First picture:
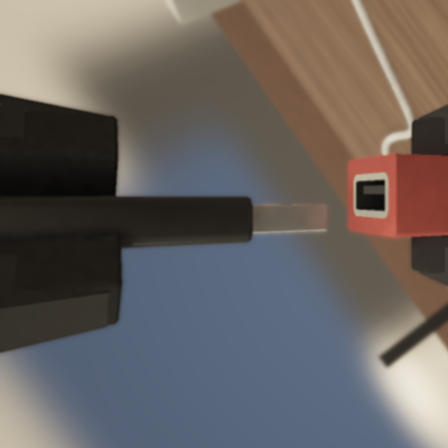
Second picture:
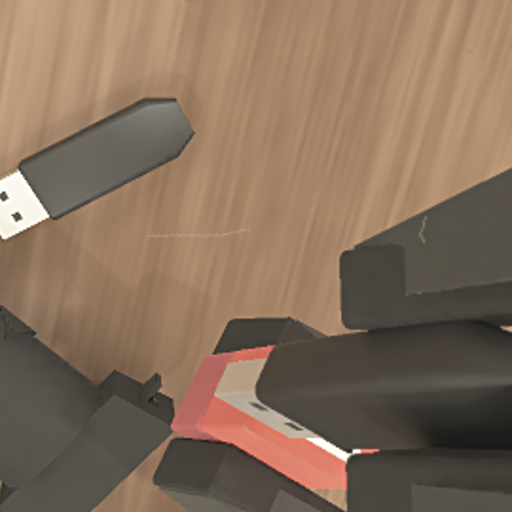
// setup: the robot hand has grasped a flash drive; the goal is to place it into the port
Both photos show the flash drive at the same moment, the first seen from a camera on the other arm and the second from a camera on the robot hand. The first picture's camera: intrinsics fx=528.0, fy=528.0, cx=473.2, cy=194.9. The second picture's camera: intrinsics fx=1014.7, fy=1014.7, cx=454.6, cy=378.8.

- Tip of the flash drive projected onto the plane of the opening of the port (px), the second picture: (240, 402)
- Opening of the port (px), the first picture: (369, 195)
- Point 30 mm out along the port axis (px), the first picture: (157, 195)
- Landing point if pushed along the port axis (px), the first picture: (344, 216)
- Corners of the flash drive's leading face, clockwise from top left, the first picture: (306, 204), (327, 204), (327, 231), (307, 228)
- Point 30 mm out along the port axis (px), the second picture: (467, 413)
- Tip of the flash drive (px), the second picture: (260, 401)
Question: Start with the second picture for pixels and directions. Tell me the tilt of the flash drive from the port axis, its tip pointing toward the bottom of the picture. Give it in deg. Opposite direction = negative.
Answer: 0
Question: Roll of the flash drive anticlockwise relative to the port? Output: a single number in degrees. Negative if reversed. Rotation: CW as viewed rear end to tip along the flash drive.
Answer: 1
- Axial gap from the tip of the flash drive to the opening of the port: 5.1 mm
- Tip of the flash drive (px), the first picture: (316, 216)
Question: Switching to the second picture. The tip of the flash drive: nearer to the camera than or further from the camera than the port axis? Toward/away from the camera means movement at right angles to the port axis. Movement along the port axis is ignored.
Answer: Nearer
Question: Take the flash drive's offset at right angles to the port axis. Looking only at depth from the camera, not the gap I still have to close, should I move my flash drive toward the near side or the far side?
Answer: Toward the far side.
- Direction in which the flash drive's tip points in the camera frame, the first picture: [0.83, 0.00, 0.55]
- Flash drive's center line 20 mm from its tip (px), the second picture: (351, 395)
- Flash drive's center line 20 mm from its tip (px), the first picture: (189, 219)
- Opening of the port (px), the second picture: (323, 418)
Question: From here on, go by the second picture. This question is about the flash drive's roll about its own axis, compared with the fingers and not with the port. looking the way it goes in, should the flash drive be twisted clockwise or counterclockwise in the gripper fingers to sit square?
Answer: counterclockwise
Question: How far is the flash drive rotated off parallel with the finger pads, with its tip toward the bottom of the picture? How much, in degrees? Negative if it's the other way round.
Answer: 1
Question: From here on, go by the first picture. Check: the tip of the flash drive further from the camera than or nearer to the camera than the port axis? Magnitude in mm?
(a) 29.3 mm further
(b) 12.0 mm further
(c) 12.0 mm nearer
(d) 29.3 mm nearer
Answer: b
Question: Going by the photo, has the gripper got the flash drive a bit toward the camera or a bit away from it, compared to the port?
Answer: A bit away from the camera, 12.0 mm.
